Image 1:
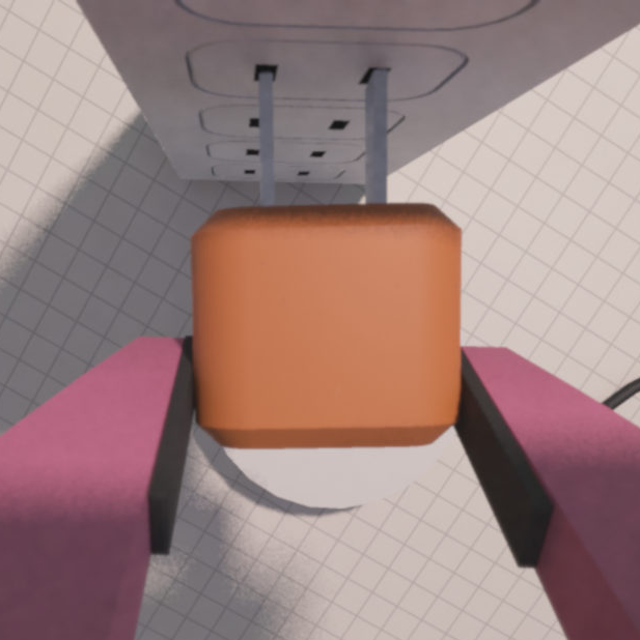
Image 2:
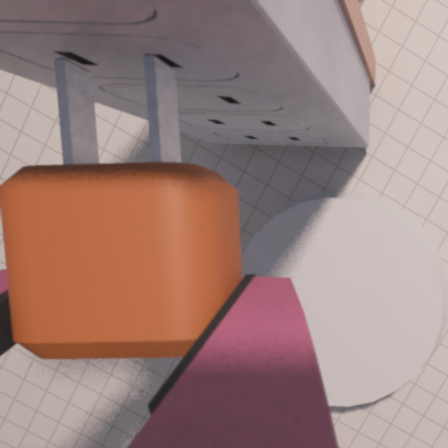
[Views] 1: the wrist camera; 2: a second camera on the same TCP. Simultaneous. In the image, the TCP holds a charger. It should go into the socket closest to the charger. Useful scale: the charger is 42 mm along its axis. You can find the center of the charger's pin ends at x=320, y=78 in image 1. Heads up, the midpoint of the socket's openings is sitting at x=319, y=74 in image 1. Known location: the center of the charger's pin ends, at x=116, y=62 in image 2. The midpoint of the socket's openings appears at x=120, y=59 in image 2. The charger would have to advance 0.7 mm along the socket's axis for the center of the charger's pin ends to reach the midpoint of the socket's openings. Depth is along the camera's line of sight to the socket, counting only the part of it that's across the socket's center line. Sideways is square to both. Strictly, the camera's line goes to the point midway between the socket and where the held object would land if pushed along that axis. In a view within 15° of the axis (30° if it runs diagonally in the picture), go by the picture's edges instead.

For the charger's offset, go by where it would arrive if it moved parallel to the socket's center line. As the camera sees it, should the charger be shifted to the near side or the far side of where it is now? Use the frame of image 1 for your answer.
the far side

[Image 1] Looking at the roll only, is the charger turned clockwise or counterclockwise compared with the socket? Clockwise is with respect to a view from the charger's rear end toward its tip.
counterclockwise

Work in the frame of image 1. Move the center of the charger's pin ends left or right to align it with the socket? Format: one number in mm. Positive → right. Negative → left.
-0.1

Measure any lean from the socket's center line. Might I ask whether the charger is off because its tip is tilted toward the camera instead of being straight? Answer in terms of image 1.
No

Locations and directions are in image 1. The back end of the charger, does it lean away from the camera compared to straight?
No

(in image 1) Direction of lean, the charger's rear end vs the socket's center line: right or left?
right

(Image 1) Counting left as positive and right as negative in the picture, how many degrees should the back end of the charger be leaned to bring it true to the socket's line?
3°
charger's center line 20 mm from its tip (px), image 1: x=321, y=254
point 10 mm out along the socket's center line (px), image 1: x=315, y=164
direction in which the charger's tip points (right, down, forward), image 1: [-0.02, -0.99, -0.11]
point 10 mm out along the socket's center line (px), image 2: x=125, y=131
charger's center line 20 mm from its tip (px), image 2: x=127, y=203
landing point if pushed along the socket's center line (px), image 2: x=116, y=57
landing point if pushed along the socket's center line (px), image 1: x=320, y=72

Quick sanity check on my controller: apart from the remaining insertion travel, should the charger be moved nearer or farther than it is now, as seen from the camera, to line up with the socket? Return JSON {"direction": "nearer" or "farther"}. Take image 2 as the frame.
{"direction": "farther"}

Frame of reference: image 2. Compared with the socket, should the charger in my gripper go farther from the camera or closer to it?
It should go farther from the camera.
